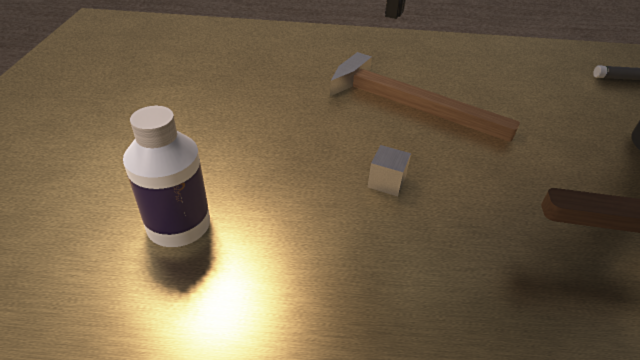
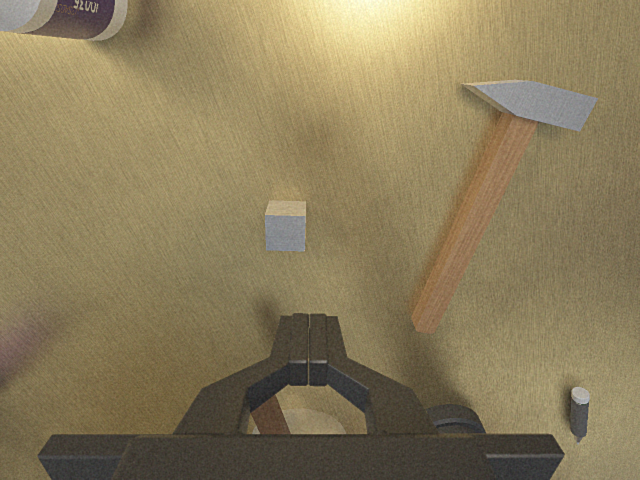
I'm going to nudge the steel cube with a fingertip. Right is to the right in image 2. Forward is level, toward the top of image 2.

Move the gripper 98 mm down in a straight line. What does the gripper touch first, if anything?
Nothing
